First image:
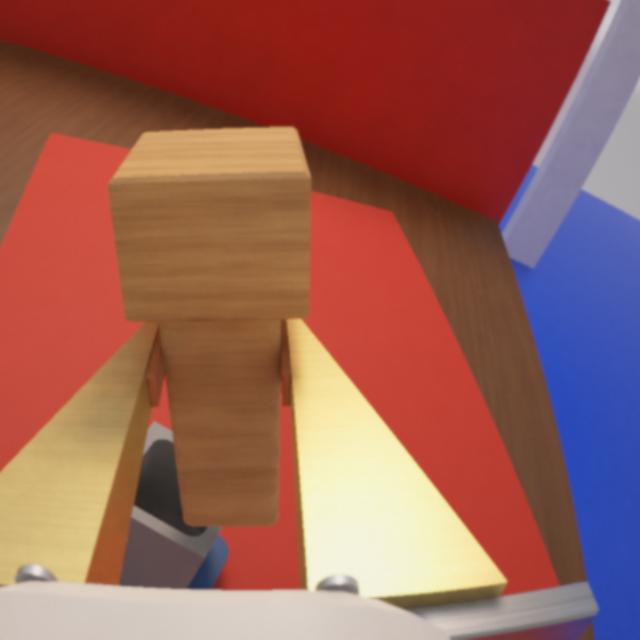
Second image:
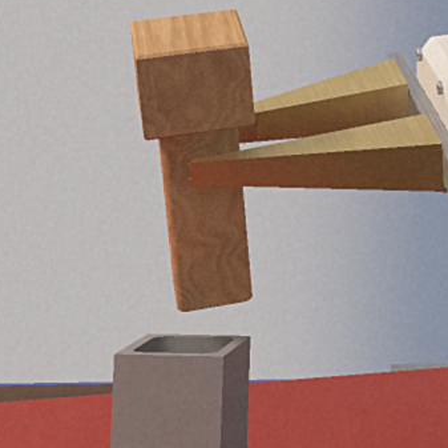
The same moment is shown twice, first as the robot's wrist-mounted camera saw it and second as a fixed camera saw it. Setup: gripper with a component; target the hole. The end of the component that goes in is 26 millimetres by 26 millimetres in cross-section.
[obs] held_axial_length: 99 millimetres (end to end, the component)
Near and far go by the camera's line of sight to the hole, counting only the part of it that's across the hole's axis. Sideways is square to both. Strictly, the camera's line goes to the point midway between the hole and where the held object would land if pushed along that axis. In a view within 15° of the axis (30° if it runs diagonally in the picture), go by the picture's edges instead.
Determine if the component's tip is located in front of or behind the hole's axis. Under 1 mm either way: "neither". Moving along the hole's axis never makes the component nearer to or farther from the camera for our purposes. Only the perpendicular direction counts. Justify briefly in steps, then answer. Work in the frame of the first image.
The first image: tip at x=231, y=493, hole at x=177, y=485
The second image: tip at x=212, y=290, hole at x=184, y=344
Let g be the gap along the axis, d the offset away from the first image's camera, and s the offset to the right in the first image
s ≈ 15.7 mm
In the first image it looks 3.8 mm out along the axis: 0.58 g + 0.81 d - 0.06 s = 3.8
In the second image it looks 18.8 mm out along the axis: 0.98 g + 0.04 d + 0.18 s = 18.8
Solving: g = 16.5 mm, d = -6.0 mm
Answer: In front
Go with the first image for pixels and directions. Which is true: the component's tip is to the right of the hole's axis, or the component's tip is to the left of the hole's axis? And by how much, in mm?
15.7 mm right
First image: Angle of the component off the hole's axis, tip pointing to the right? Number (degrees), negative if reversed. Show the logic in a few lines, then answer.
Tip at x=231, y=493
50 mm back along its center line: x=224, y=350
If it were straight, that would be at x=294, y=378
The difference has a component of 75.4 px to the left
At about 4.26 px/mm, that's 75.4 / 4.26 = 17.7 mm
Its tail end leans asin(17.7 / 50) = 21° that way, so its tip points to the right
Answer: 21
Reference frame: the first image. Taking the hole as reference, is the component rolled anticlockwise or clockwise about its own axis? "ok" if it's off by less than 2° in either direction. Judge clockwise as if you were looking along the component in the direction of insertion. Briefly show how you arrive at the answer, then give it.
Across its tip, its midline runs from x=188, y=493 to x=275, y=493
Matched to the hole, that would run from x=192, y=482 to x=272, y=504
So it's rolled about 20° anticlockwise
Answer: Anticlockwise
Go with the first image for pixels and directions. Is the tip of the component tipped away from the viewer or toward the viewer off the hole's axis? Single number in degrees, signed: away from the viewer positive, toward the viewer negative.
-3
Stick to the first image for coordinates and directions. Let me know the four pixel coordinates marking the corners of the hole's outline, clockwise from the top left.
x=158, y=434, x=236, y=476, x=198, y=542, x=114, y=494
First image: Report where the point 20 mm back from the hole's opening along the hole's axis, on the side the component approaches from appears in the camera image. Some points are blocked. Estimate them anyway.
x=193, y=449
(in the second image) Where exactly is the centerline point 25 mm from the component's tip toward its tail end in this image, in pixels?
x=206, y=227
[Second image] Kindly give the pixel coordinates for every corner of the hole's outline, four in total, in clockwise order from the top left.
x=129, y=352, x=155, y=335, x=236, y=337, x=214, y=353
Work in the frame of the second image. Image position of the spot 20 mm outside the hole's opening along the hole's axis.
x=186, y=286
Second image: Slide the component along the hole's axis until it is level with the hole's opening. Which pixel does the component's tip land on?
x=210, y=336
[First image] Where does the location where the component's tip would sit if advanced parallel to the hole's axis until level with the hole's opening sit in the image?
x=216, y=521
